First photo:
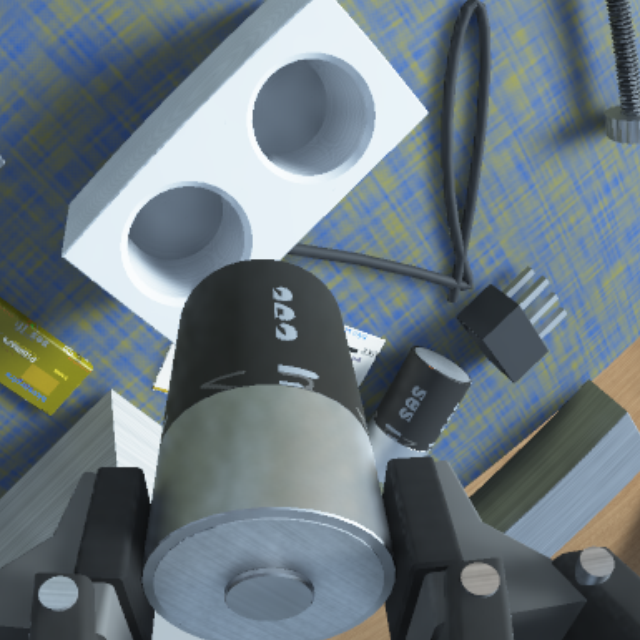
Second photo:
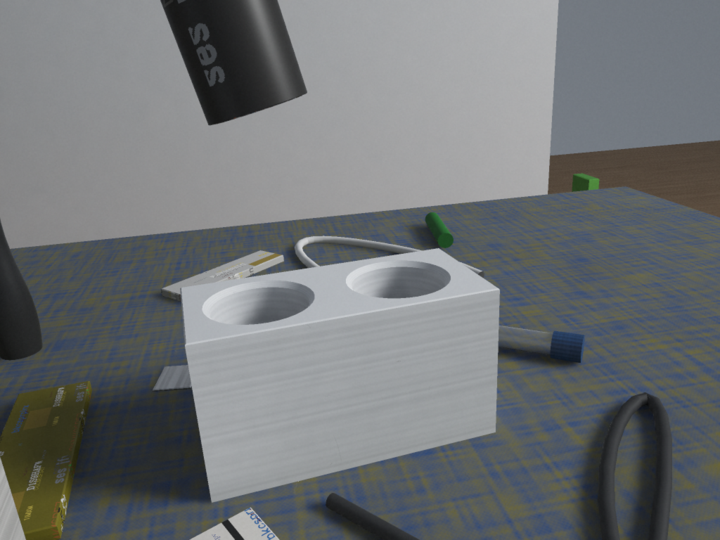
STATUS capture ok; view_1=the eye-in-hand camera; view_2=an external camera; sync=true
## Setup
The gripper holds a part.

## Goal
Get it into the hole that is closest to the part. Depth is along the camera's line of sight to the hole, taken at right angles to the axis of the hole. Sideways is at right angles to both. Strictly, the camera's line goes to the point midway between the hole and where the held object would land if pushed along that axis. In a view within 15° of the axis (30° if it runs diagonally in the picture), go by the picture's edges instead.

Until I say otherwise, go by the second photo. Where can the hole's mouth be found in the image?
(259, 300)
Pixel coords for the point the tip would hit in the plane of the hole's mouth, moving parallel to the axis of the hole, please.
(278, 299)
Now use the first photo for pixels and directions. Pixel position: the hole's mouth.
(187, 246)
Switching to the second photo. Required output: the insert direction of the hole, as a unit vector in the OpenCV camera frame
[0.05, 0.94, 0.34]
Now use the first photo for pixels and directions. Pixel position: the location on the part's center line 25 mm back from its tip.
(263, 411)
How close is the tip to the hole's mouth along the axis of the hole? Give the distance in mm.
65 mm
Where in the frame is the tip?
(260, 331)
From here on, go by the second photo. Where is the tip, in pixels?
(258, 109)
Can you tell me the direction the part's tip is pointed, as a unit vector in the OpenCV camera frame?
[0.29, 0.90, 0.32]
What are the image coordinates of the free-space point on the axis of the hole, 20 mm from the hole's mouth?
(252, 247)
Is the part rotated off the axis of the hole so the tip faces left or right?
Right
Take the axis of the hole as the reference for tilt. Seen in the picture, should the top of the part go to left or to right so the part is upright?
right
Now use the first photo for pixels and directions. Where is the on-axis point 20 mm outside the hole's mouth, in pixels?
(197, 270)
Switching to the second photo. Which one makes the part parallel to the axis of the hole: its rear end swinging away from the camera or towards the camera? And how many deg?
3° towards
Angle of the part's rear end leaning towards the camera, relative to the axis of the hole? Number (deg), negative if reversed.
-3
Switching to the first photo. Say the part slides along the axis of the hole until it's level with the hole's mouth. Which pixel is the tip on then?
(207, 233)
